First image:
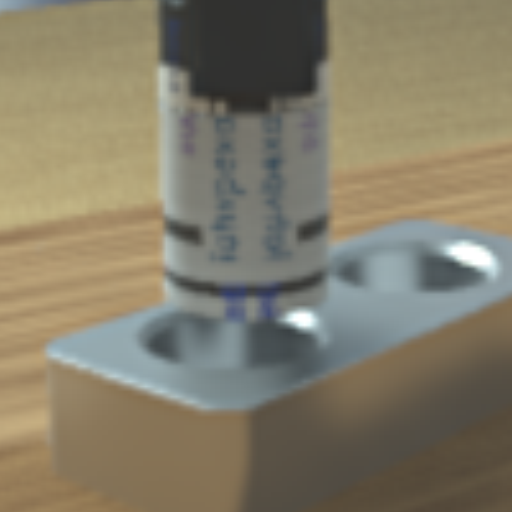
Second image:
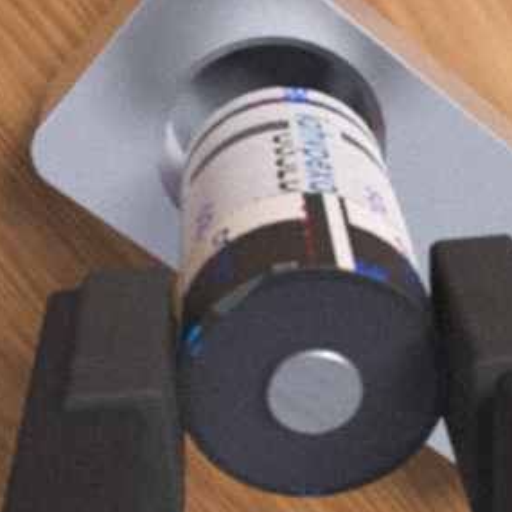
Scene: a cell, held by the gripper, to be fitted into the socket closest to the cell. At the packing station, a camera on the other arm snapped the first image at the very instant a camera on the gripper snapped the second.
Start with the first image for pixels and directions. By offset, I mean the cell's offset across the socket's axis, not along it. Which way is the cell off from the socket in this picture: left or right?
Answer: right

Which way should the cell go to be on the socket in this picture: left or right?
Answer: left

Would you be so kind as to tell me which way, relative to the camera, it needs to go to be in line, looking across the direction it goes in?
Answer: Toward the camera

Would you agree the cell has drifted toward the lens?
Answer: No
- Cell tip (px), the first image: (247,294)
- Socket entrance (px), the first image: (233,334)
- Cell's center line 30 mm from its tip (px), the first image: (245,147)
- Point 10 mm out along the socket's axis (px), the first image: (232,286)
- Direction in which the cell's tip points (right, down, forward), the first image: [0.04, 0.97, 0.23]
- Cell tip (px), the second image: (282,182)
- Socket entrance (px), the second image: (270,147)
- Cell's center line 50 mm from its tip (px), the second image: (306,341)
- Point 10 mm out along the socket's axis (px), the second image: (274,171)
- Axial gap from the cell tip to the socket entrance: 8.0 mm
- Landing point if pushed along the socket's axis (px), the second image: (279,162)
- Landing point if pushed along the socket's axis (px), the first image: (248,332)
